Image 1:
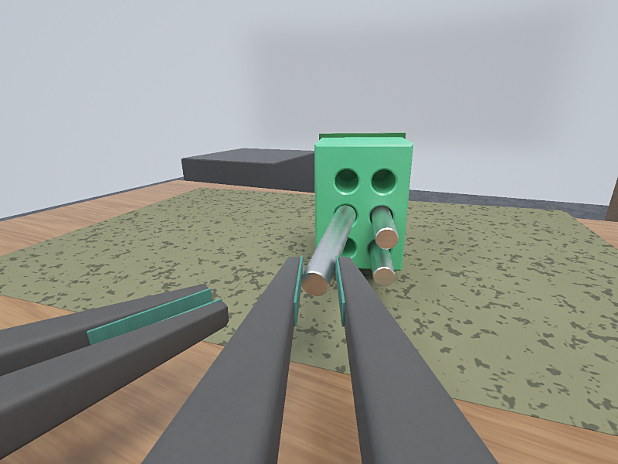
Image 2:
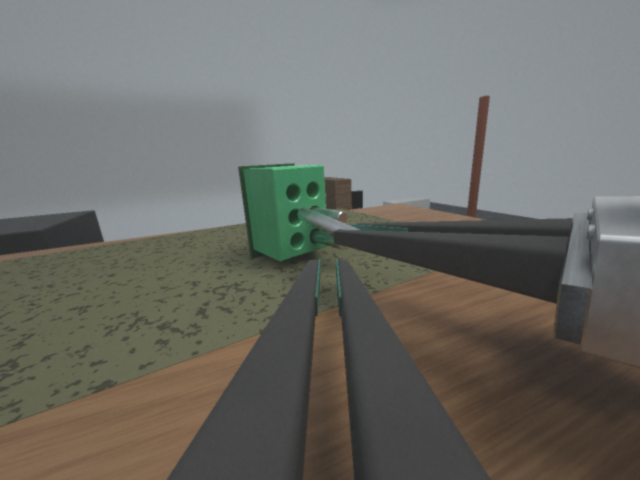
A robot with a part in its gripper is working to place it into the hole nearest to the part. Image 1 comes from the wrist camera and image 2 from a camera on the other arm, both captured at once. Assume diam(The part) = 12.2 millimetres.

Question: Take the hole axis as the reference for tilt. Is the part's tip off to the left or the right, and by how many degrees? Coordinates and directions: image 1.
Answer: The right, 8°
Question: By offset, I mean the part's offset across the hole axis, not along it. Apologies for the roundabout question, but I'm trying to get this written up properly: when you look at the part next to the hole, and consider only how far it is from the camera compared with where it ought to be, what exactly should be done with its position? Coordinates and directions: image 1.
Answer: Move it farther from the camera
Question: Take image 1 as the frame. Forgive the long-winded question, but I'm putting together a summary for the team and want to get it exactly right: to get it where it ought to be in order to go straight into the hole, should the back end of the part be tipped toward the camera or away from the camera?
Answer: Toward
